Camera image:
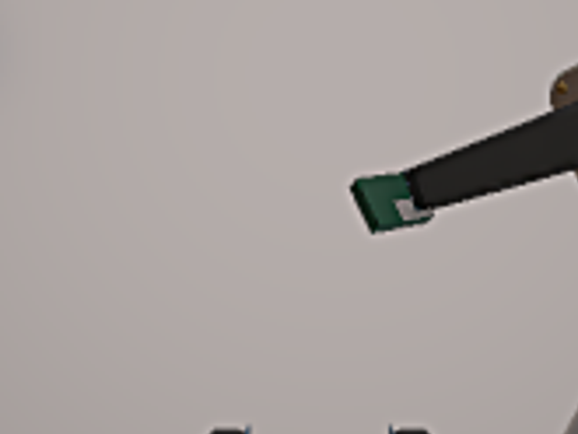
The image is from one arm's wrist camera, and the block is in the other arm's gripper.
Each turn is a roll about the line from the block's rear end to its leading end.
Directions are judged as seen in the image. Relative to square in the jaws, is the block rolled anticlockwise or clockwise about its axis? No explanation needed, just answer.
Anticlockwise
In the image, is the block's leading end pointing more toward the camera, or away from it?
Toward
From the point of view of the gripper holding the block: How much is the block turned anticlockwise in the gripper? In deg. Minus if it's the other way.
-20
